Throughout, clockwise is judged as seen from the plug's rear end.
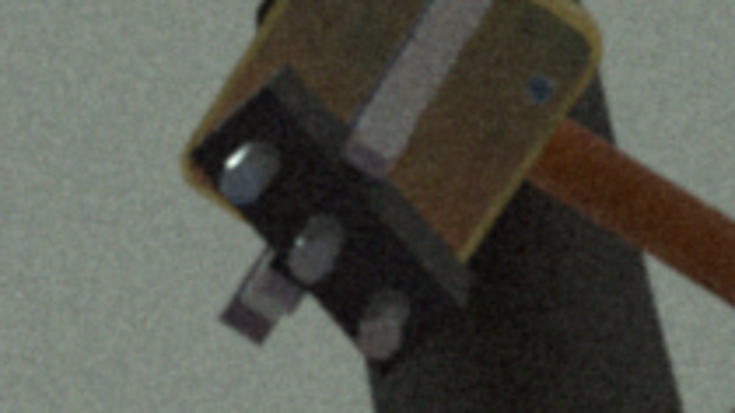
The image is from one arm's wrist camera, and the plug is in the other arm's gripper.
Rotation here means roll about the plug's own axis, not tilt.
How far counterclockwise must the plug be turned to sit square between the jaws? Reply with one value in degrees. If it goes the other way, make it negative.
-16
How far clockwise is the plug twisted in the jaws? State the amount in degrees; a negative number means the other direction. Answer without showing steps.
-16
